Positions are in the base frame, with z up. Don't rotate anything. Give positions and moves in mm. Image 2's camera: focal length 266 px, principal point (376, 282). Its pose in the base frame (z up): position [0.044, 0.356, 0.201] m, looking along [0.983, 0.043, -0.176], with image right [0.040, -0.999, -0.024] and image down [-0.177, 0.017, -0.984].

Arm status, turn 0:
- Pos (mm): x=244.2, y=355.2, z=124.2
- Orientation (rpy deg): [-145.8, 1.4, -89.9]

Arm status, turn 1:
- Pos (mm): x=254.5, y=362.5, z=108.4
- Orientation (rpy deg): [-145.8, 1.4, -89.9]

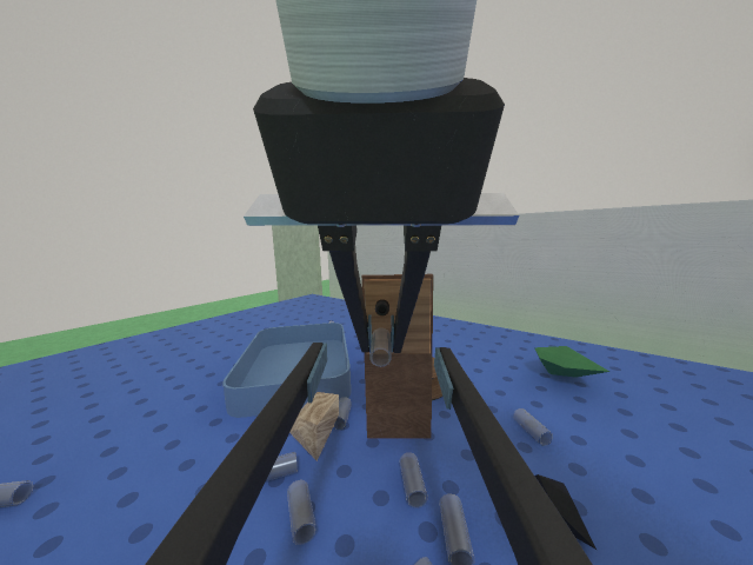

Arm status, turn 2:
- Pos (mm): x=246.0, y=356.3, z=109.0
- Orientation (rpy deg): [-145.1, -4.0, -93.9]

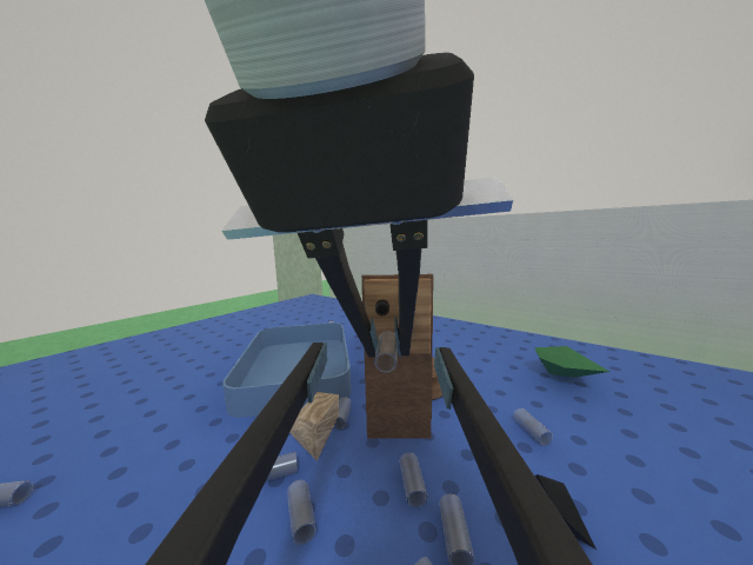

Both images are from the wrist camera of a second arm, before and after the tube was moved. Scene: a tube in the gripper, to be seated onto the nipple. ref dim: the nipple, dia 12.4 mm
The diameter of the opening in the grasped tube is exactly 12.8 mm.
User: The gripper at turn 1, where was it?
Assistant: x=254.5, y=362.5, z=108.4
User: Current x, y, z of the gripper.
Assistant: x=246.0, y=356.3, z=109.0
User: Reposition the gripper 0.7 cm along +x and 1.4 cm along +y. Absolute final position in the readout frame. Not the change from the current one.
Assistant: x=253.0, y=370.3, z=109.0
